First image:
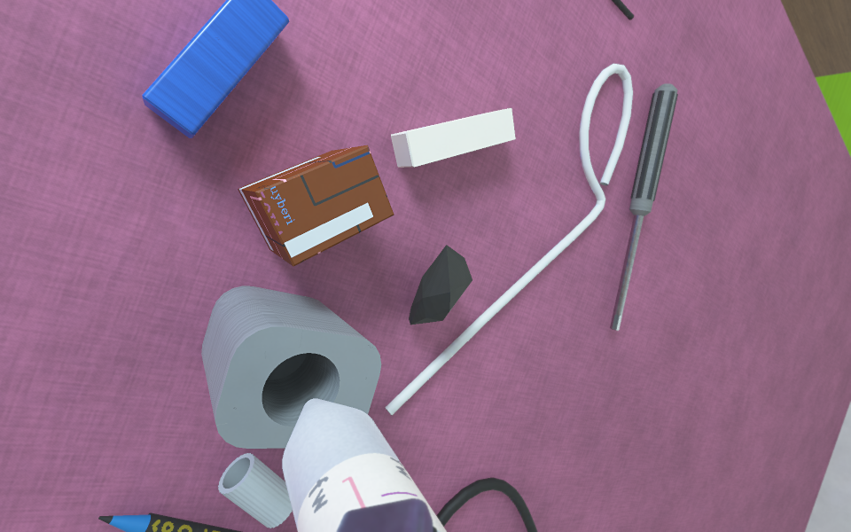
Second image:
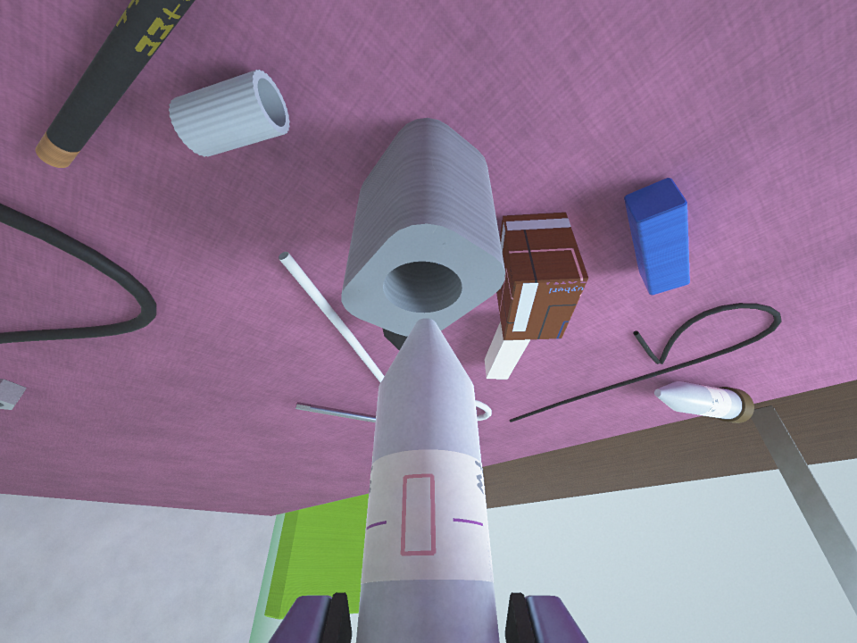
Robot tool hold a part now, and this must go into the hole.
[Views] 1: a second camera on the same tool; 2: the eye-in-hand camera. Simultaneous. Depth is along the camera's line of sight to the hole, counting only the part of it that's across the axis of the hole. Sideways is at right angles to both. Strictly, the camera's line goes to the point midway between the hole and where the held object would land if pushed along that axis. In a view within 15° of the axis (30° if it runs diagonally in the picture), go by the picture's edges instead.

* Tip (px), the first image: [313, 407]
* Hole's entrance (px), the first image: [302, 389]
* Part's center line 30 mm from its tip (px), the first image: [348, 487]
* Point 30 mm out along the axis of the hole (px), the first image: [341, 449]
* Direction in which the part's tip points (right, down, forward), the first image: [-0.46, -0.20, 0.86]
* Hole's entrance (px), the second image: [422, 289]
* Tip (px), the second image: [425, 324]
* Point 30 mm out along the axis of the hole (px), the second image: [421, 392]
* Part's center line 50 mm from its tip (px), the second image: [427, 563]
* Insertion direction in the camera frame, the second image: [0.00, -0.82, 0.57]
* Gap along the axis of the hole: 11.9 mm
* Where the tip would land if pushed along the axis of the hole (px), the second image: [426, 288]
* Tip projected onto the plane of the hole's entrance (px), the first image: [300, 387]
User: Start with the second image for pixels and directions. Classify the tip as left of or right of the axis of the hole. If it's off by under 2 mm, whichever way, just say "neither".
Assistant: neither
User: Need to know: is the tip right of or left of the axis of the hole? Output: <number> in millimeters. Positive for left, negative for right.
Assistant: -0.9
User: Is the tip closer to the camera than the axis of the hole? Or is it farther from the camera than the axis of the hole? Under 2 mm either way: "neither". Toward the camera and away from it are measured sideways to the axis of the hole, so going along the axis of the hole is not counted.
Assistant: neither
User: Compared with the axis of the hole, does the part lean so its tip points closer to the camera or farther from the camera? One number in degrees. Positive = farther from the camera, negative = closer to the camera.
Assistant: +5
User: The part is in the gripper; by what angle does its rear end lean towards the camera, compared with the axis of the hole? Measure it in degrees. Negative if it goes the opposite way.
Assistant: +5
